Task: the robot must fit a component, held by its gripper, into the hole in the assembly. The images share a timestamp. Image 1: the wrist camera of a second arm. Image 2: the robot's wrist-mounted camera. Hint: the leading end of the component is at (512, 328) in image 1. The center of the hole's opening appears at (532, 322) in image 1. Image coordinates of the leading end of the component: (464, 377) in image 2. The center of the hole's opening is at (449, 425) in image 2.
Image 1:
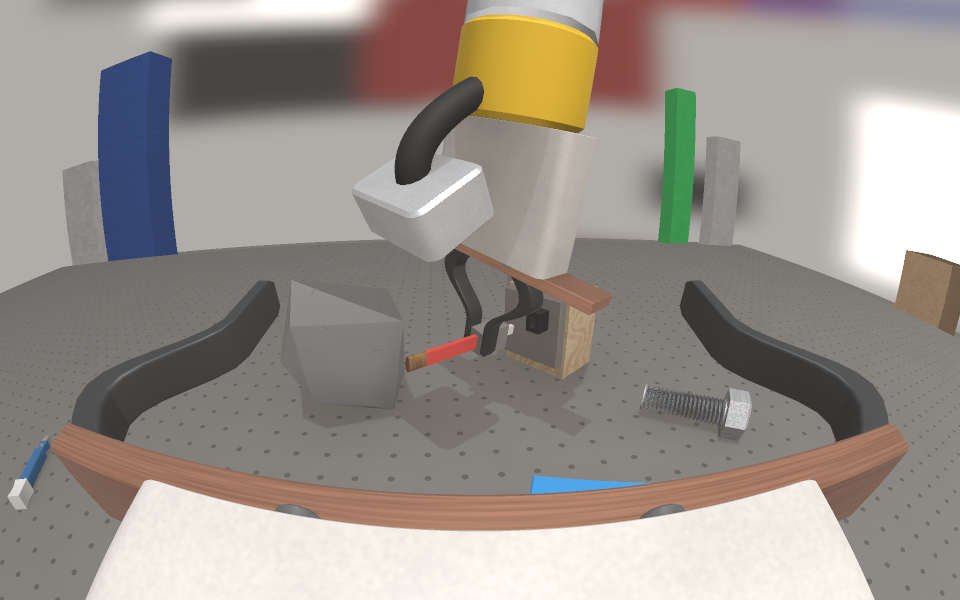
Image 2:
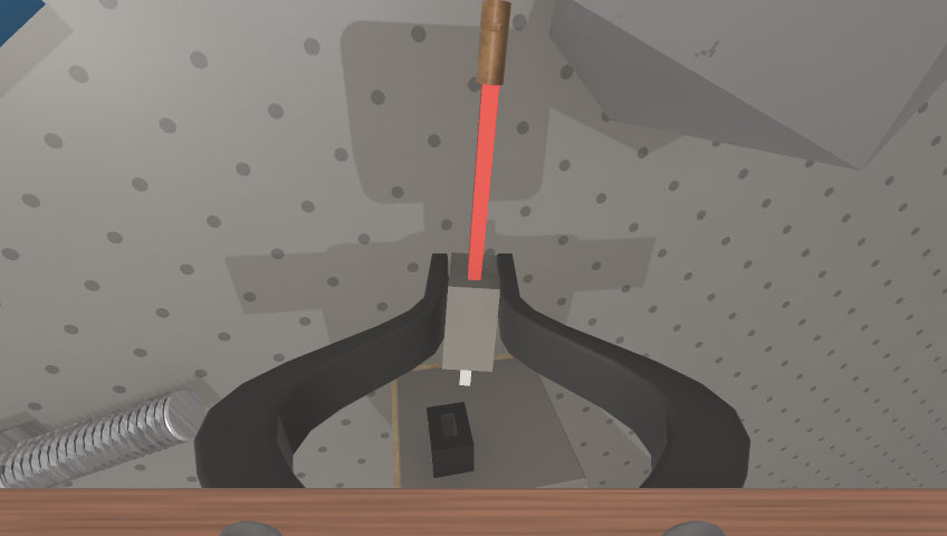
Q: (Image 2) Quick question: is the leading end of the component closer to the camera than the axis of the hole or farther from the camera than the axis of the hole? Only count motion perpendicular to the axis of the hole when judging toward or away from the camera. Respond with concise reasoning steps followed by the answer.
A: Image 2: tip at (464, 377), hole at (449, 425)
Image 1: tip at (512, 328), hole at (532, 322)
Let g be the gap along the axis, d the offset away from image 2's camera, and s the offset to the right in image 2
s ≈ 4.2 mm
In image 2 it looks 10.3 mm out along the axis: 0.63 g + 0.78 d - 0.02 s = 10.3
In image 1 it looks -1.4 mm across the axis (down is positive): 0.76 d - 0.65 s = -1.4
Solving: g = 14.3 mm, d = 1.8 mm
Answer: farther

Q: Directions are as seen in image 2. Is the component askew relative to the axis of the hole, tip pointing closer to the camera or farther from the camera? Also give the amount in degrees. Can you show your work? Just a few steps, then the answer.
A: Tip at (464, 377)
50 mm back along its center line: (482, 164)
If it were straight, that would be at (462, 165)
The difference has a component of 0.9 px farther from the camera
At about 1.59 px/mm, that's 0.9 / 1.59 = 0.6 mm
Its back end leans asin(0.6 / 50) = 1° that way, so its tip points closer to the camera
Answer: closer, 1°

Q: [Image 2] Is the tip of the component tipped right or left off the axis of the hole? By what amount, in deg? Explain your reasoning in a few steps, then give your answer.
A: Tip at (464, 377)
50 mm back along its center line: (482, 164)
If it were straight, that would be at (462, 165)
The difference has a component of 20.7 px right
At about 5.76 px/mm, that's 20.7 / 5.76 = 3.6 mm
Its back end leans asin(3.6 / 50) = 4° that way, so its tip points left
Answer: left, 4°
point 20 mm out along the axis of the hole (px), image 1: (511, 331)
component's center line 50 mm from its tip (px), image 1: (445, 351)
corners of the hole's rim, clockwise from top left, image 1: (530, 317), (534, 318), (534, 328), (530, 326)
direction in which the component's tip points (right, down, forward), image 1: [0.75, -0.20, 0.63]
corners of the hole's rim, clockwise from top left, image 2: (441, 415), (453, 413), (457, 434), (444, 437)
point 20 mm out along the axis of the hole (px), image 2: (446, 365)
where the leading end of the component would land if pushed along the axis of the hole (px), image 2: (465, 418)
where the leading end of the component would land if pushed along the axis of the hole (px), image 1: (526, 322)

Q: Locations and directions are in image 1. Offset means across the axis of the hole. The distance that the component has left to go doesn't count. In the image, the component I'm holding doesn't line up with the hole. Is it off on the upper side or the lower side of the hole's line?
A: upper

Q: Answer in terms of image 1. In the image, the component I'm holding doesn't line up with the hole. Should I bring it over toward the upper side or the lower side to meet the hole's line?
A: lower

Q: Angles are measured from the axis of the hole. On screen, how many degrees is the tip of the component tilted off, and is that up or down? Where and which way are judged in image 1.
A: 2°, down
